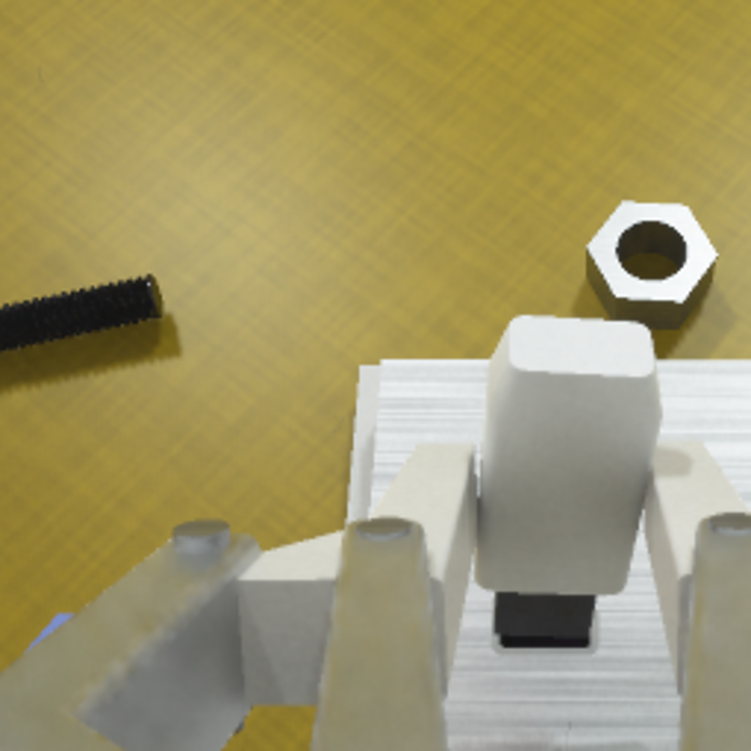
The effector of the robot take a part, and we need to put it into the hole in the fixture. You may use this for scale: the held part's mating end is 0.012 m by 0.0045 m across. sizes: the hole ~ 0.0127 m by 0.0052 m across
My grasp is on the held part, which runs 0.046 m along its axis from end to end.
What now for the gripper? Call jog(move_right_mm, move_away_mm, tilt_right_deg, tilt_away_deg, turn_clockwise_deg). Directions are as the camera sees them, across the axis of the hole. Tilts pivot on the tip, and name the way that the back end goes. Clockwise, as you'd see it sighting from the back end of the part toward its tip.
jog(0.5, 4.4, -8, -20, 1)

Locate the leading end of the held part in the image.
[540, 622]

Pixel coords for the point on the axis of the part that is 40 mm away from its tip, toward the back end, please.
[575, 388]

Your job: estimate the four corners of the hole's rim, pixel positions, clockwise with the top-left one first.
[500, 611], [590, 611], [590, 647], [499, 647]

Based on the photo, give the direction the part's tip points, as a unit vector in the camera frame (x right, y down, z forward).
[-0.11, 0.72, 0.69]

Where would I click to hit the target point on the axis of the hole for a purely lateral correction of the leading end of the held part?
[542, 588]

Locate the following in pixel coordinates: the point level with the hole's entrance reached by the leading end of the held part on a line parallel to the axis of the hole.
[543, 660]
